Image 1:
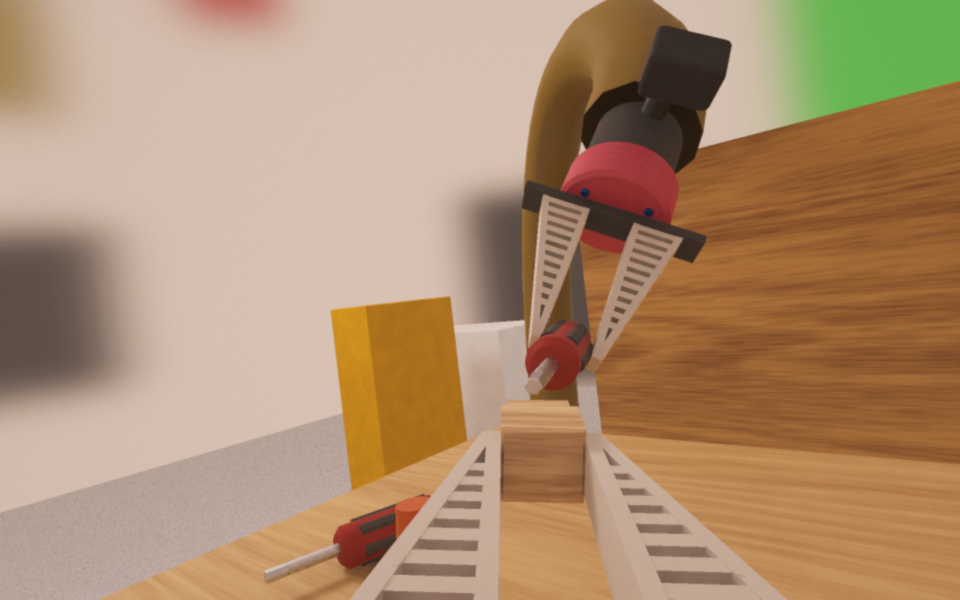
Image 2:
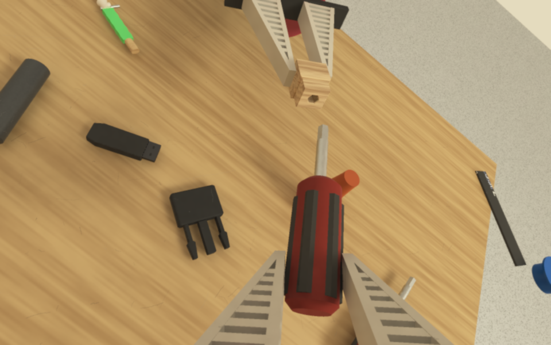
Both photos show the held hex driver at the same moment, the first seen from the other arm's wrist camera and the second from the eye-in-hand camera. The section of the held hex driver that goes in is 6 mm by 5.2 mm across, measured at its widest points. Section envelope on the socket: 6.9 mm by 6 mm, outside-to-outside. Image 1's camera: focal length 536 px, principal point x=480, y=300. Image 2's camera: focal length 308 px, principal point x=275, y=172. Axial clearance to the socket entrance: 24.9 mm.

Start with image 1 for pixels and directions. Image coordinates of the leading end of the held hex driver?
x=533, y=386
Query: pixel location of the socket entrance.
x=536, y=426
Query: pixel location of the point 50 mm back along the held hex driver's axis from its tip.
x=556, y=358
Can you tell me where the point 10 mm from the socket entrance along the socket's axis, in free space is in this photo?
x=534, y=413
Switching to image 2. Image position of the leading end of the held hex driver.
x=323, y=127
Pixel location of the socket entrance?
x=313, y=99
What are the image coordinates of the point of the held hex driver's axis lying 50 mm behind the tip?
x=317, y=210
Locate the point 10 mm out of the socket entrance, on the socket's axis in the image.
x=316, y=111
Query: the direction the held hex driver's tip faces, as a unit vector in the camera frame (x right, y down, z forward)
[0.13, -0.84, 0.53]
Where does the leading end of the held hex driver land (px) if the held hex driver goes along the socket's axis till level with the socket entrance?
x=314, y=95
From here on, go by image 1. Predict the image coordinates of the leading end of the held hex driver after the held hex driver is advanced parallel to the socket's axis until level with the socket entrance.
x=537, y=415
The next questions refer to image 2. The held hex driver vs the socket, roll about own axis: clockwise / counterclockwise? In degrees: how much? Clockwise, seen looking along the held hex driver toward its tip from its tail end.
Counterclockwise, 1°
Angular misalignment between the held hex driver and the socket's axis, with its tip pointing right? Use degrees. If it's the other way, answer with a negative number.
+14
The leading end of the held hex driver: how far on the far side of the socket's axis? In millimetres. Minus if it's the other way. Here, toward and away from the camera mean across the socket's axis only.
-2.9
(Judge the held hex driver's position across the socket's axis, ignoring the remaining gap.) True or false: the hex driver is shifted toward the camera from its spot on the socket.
True
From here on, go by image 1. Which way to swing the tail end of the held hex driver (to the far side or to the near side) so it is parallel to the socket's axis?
Near side
